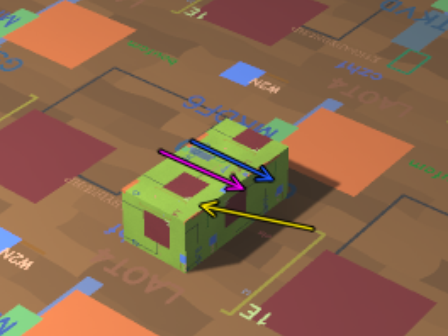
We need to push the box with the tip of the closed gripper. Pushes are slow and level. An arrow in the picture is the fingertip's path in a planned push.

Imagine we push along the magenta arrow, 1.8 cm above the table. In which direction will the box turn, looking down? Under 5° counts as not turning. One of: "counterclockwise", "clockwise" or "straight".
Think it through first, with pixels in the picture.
The push goes from (160, 151) to (242, 188).
In the picture, it goes mostly right.
The center of mass is at (207, 192).
The push's line passes above the center of mass.
Pushing right, above the center of mass, turns it clockwise.
Answer: clockwise
